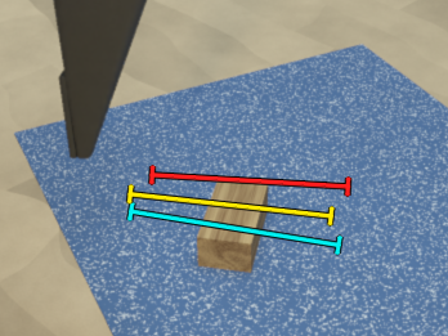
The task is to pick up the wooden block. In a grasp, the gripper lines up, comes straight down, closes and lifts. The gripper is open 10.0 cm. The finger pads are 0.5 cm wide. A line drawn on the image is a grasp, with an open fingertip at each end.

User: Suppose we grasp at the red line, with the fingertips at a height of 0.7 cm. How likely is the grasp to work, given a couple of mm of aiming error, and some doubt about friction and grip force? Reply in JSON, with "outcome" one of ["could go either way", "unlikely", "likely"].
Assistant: {"outcome": "unlikely"}
